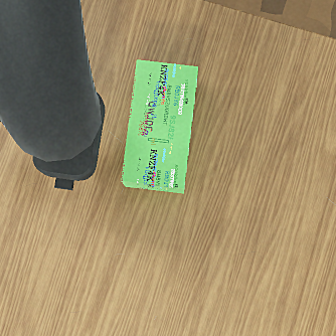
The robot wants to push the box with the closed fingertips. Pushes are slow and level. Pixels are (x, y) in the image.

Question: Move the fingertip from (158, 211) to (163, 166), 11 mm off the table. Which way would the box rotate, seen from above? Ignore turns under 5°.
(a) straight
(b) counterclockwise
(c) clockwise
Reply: a
